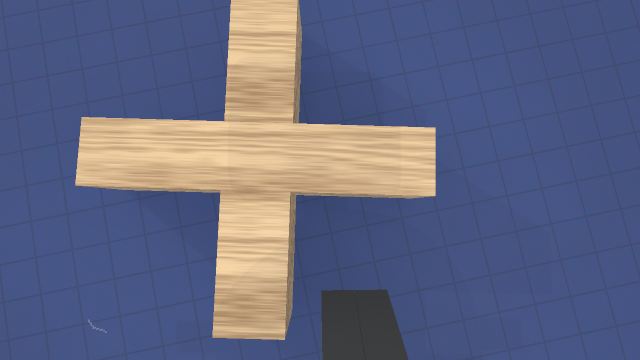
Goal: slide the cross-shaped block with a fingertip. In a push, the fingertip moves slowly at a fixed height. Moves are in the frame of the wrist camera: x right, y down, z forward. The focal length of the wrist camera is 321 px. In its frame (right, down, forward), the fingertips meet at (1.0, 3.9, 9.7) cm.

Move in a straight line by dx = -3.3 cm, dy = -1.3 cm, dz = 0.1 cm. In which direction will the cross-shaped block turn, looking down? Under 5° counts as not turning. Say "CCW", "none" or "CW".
CW

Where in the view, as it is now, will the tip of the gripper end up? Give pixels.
(243, 262)

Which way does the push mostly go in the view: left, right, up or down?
left

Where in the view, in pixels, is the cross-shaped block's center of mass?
(264, 162)
